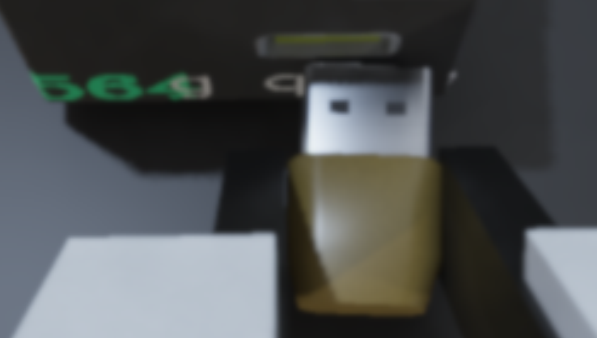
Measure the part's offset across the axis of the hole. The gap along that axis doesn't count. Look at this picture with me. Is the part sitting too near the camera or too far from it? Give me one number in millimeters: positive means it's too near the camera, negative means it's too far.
-5.7 mm
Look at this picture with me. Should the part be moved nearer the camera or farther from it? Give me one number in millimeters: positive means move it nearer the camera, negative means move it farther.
+5.7 mm
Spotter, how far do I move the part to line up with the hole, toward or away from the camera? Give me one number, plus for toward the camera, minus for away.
+5.7 mm
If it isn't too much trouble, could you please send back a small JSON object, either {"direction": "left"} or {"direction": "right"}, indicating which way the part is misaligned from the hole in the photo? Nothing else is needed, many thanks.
{"direction": "right"}
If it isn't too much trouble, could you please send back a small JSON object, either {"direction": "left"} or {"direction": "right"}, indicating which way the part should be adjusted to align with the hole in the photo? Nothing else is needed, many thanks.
{"direction": "left"}
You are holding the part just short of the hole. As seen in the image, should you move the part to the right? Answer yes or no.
No
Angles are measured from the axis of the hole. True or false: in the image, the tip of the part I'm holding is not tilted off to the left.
True
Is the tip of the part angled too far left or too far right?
Too far right
